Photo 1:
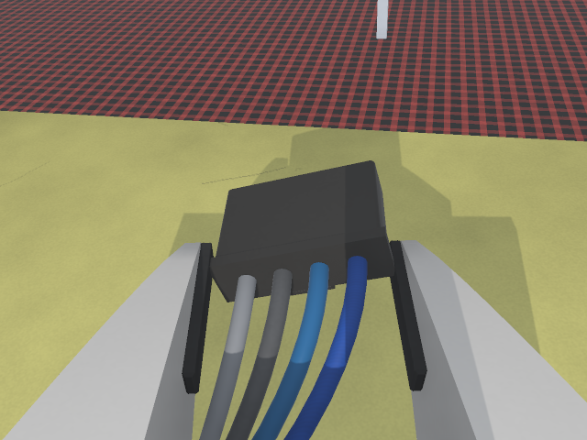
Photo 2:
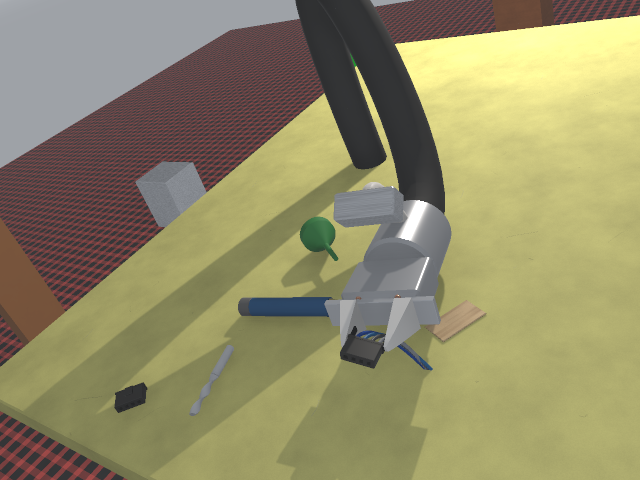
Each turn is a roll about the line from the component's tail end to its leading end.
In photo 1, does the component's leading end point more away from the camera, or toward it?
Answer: Away
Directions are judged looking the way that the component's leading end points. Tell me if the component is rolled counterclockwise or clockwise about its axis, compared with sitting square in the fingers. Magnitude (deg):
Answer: 17° counterclockwise
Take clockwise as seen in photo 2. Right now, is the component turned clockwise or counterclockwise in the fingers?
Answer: Clockwise
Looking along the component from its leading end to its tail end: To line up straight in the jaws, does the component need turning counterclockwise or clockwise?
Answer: Counterclockwise
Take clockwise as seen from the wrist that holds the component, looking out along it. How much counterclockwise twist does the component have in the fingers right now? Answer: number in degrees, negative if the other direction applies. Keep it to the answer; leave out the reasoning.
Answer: 17
